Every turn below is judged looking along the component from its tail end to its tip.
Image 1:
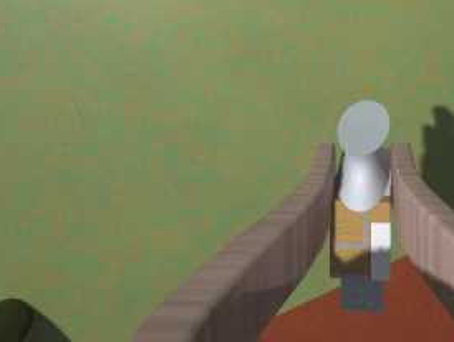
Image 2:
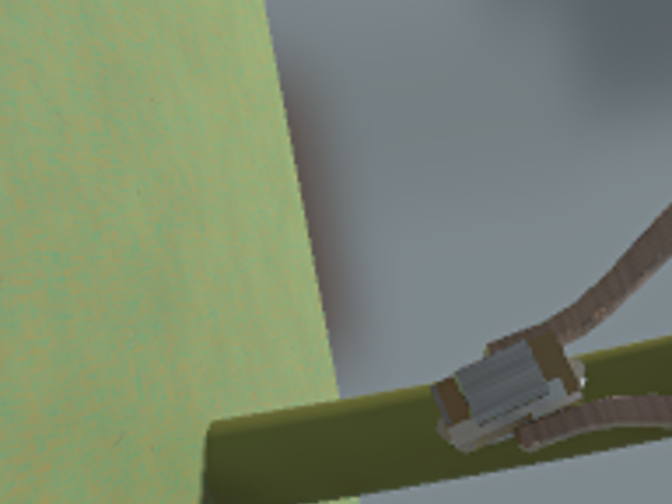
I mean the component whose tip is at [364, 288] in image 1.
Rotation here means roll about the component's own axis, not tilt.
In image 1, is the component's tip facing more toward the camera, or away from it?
Away

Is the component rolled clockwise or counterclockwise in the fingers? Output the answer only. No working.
Clockwise
